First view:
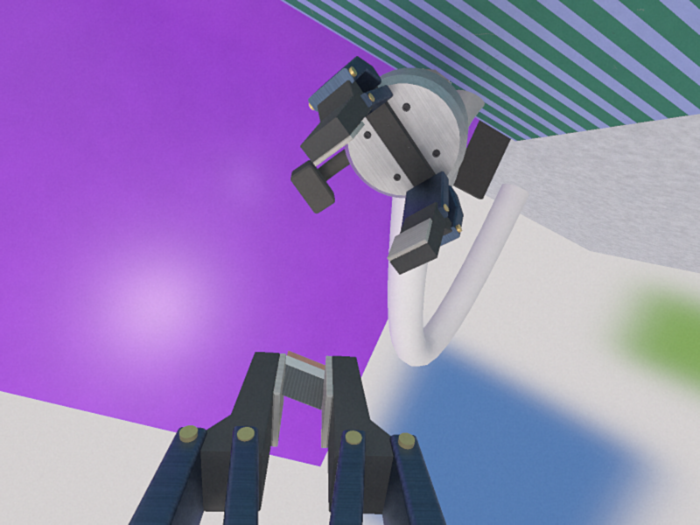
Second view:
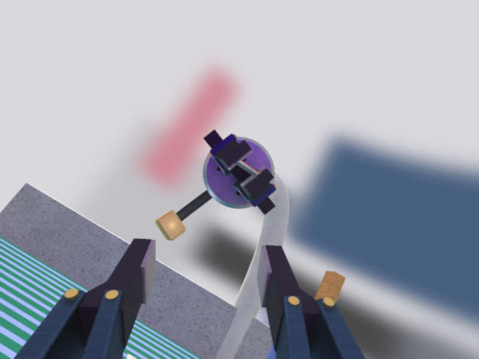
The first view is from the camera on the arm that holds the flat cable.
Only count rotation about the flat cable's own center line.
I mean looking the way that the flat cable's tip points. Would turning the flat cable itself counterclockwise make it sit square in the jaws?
Yes

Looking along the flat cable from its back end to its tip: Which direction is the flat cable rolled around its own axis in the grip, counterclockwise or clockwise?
Clockwise

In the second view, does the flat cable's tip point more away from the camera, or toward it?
Toward

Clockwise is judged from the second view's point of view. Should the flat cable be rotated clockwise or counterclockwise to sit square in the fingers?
Clockwise
